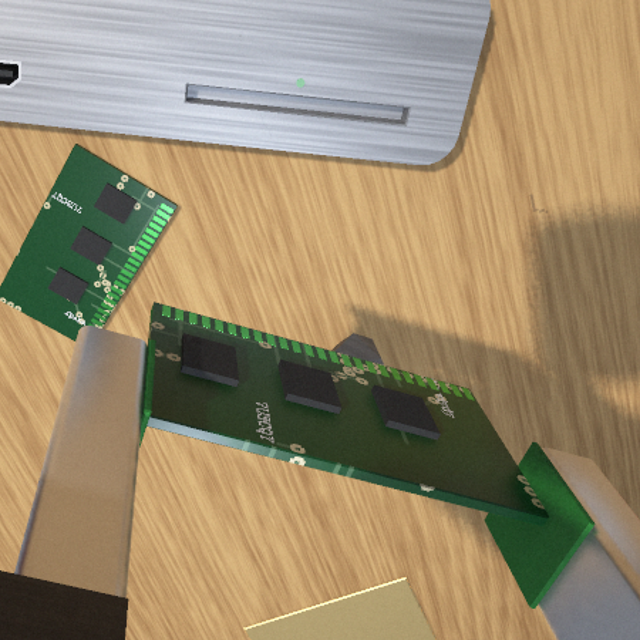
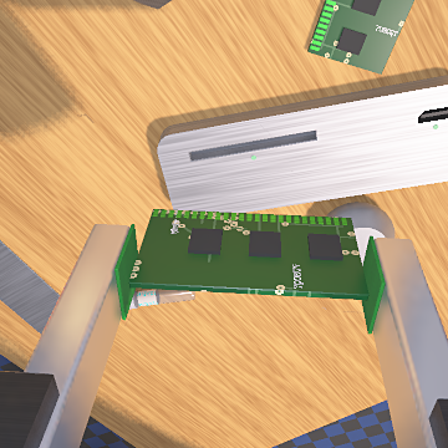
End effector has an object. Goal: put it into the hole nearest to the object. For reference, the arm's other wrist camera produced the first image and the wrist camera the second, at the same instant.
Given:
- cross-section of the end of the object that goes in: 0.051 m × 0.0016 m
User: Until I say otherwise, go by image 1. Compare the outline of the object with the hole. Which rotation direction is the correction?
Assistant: Counterclockwise
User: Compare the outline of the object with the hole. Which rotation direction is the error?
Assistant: Clockwise
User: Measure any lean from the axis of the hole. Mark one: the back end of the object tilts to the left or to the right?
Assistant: right
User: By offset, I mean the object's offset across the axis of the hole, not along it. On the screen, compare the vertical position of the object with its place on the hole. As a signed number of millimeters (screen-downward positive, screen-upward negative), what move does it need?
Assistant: -19.9 mm
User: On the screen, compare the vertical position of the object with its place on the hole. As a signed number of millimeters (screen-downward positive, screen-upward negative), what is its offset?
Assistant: +19.9 mm
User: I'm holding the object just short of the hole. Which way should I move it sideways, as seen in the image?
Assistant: Right.
